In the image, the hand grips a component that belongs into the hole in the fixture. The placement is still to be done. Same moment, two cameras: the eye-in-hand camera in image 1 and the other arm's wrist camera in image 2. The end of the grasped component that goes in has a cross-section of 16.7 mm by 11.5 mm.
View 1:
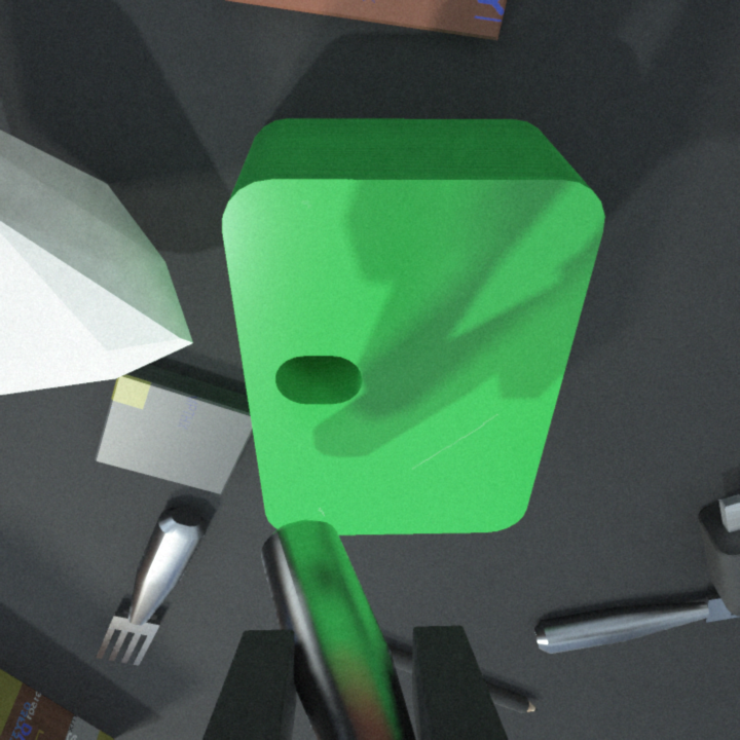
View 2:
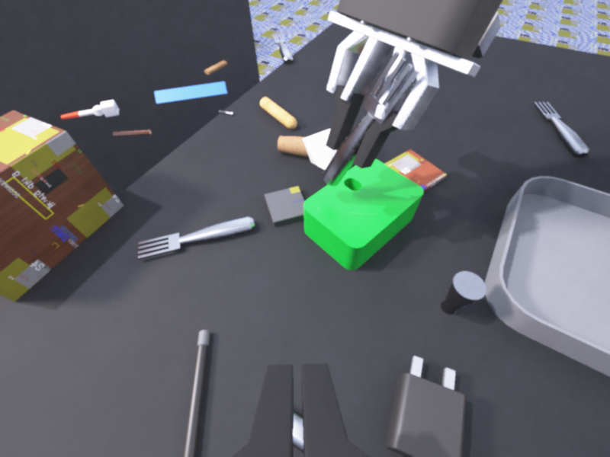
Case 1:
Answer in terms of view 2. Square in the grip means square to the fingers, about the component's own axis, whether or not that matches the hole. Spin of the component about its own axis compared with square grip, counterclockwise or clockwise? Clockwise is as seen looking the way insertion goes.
Counterclockwise

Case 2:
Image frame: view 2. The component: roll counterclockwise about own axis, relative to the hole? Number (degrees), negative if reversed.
0

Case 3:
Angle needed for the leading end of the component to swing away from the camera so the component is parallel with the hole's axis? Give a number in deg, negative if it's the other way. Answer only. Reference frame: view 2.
-2

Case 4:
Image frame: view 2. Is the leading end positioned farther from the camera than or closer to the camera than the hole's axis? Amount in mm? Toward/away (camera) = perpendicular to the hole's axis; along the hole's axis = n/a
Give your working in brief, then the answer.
View 2: leading end at (328, 181), hole at (352, 184)
View 1: leading end at (295, 534), hole at (318, 380)
Let g be the gap along the axis, d the offset away from view 2's camera, and s the offset to the right in view 2
s ≈ -21.8 mm
In view 2 it looks -0.2 mm out along the axis: 0.71 g + 0.7 d + 0.04 s = -0.2
In view 1 it looks 33.7 mm out along the axis: 0.63 g - 0.56 d - 0.54 s = 33.7
Solving: g = 18.8 mm, d = -18.1 mm
Final answer: 18.1 mm closer

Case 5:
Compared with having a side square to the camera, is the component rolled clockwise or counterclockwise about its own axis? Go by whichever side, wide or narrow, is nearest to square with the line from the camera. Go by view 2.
Clockwise

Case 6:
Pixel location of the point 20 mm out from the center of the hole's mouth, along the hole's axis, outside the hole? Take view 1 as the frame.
(314, 448)

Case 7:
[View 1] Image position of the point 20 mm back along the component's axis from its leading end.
(320, 602)

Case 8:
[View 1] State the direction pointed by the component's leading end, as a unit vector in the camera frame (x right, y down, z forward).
[-0.34, -0.40, 0.85]

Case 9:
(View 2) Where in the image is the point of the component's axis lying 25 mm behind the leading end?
(341, 161)

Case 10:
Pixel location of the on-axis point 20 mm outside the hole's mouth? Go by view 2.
(355, 168)

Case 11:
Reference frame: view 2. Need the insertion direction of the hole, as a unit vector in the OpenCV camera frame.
[0.02, 0.59, 0.81]

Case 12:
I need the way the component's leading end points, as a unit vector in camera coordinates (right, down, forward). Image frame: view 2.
[-0.35, 0.48, 0.80]

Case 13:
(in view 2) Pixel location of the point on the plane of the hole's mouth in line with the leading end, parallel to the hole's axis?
(327, 196)

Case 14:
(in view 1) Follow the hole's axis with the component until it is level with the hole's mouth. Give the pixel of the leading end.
(301, 470)

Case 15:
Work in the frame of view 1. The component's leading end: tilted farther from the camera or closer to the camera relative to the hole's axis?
Farther

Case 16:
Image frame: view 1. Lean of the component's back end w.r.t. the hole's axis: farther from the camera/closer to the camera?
Closer
